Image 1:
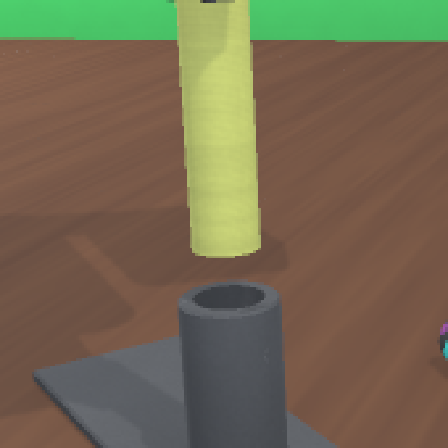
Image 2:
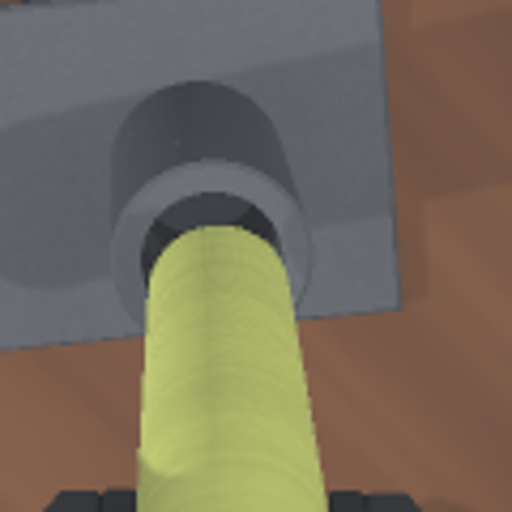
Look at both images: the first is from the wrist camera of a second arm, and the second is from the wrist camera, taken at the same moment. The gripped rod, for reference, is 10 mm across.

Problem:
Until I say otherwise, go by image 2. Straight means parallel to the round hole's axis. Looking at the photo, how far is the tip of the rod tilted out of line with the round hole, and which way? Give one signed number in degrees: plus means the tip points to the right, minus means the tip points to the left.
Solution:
2°
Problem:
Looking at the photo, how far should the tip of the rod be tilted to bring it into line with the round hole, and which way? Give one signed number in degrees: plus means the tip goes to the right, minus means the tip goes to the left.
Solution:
-2°
